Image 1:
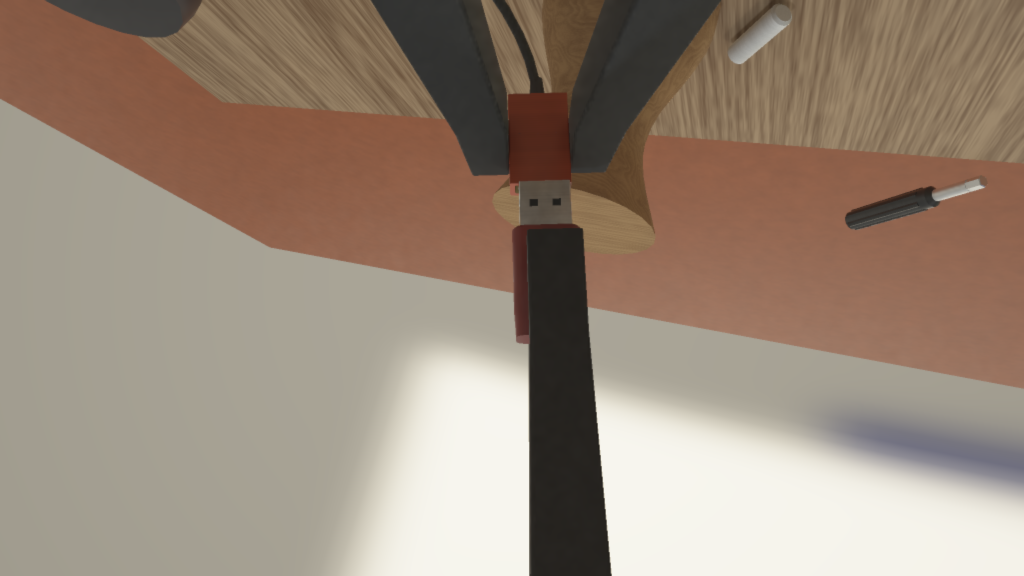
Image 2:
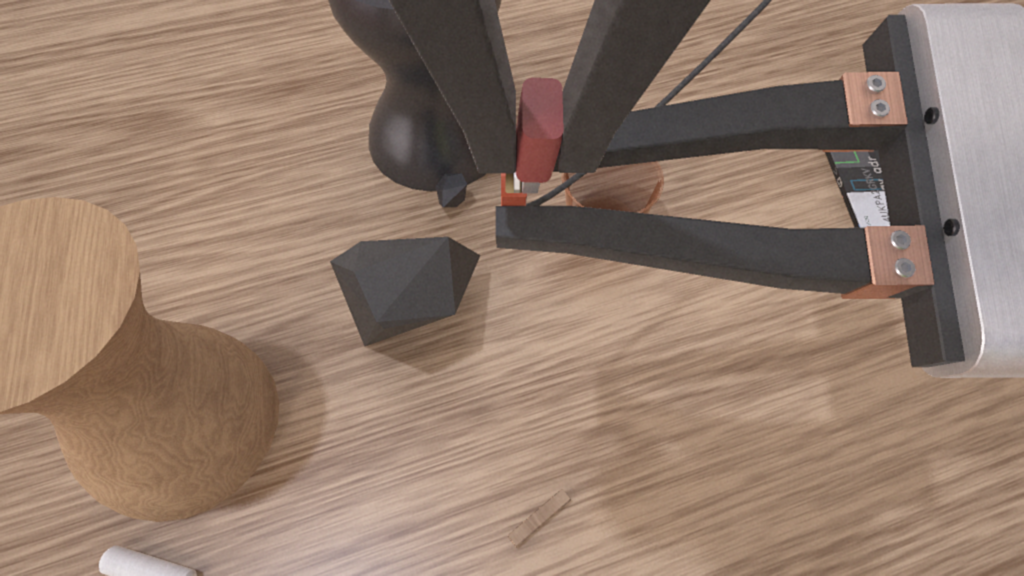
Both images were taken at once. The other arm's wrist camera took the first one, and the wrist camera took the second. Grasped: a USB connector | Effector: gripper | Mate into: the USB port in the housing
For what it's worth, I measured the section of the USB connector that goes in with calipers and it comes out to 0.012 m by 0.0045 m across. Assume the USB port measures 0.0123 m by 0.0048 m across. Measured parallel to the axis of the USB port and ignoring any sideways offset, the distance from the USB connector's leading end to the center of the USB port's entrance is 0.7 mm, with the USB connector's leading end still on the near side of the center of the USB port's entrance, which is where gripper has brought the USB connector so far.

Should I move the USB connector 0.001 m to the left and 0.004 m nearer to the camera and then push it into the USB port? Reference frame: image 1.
No. That move goes the wrong way. Tilt the USB connector's rear end 2 deg further from the camera, pivoting on its tip. Shift the USB connector 0.001 m to the left and 0.004 m further from the camera. Then push it straight in.
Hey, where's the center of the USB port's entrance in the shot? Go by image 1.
(540, 188)
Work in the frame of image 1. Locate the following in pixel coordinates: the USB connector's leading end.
(544, 184)
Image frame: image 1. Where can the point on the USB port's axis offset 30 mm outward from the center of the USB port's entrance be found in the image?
(544, 309)
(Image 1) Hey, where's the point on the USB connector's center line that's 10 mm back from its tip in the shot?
(545, 223)
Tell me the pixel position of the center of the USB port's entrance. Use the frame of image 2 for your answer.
(513, 172)
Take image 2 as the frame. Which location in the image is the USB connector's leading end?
(529, 173)
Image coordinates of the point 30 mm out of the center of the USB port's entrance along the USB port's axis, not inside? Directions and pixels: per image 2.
(516, 121)
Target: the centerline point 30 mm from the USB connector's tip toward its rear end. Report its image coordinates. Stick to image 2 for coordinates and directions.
(539, 123)
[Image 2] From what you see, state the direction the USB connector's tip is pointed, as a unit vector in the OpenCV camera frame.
[-0.06, 0.23, 0.97]
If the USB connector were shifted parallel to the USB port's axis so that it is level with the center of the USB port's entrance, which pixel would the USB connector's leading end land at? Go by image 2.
(529, 174)
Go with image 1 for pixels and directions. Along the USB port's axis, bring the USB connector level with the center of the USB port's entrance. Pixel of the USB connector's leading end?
(543, 181)
